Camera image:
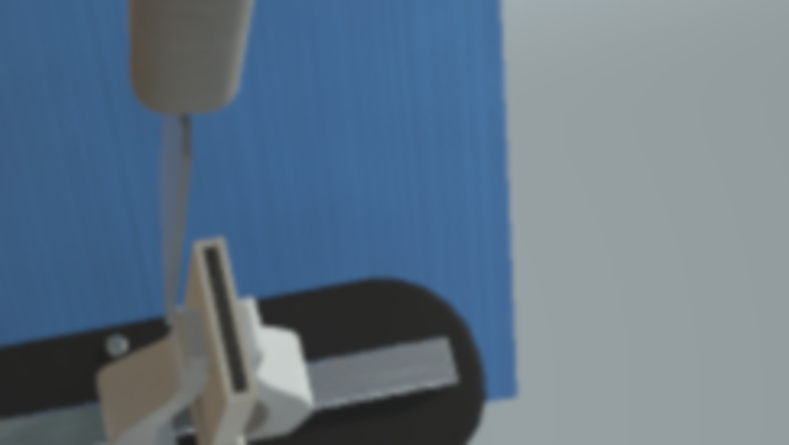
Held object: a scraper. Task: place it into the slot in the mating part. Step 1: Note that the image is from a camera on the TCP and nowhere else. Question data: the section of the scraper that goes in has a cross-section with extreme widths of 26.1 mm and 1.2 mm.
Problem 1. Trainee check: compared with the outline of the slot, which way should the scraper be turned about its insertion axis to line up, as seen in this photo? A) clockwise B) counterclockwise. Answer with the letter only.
B
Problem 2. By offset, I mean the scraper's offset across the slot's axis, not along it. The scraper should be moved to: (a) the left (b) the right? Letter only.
b
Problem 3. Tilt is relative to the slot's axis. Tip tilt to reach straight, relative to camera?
2° away from the camera.
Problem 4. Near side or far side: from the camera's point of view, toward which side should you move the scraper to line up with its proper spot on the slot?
Near side
